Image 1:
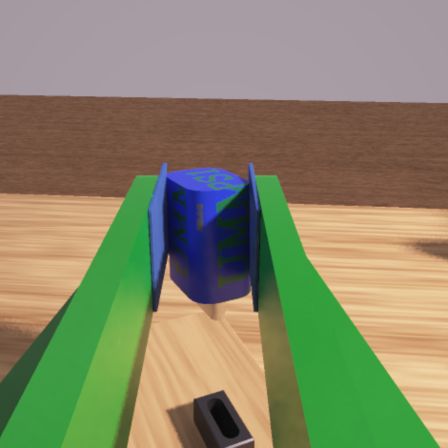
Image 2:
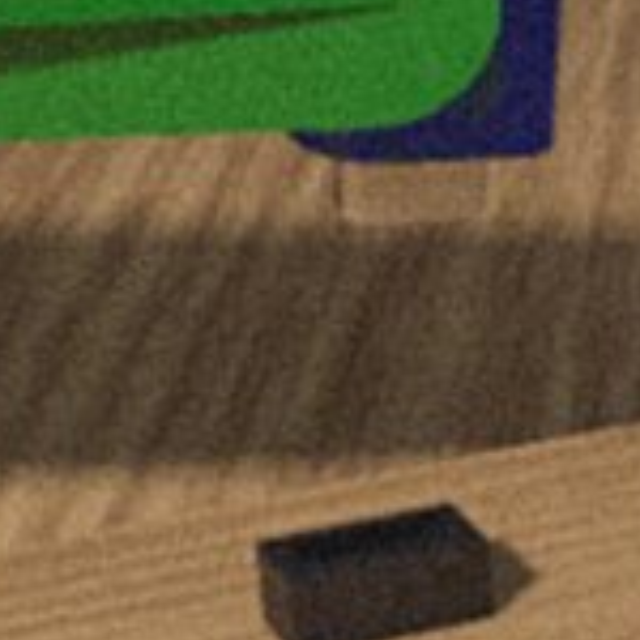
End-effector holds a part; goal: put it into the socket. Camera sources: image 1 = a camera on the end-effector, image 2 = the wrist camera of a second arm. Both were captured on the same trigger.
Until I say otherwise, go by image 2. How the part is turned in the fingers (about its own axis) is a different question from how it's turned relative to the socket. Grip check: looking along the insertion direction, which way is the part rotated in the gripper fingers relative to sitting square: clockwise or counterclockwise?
Counterclockwise

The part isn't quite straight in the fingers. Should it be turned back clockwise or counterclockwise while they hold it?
It should be turned back clockwise, 25.2 degrees.

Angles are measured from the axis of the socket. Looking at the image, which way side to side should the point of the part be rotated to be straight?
Right

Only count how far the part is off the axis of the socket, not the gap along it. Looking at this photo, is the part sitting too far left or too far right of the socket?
It's sitting too far right.

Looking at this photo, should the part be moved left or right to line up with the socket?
It should be moved left.

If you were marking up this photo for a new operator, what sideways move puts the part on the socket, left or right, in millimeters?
Left, 5.6 mm

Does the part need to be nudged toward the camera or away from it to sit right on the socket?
Toward it

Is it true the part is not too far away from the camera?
No
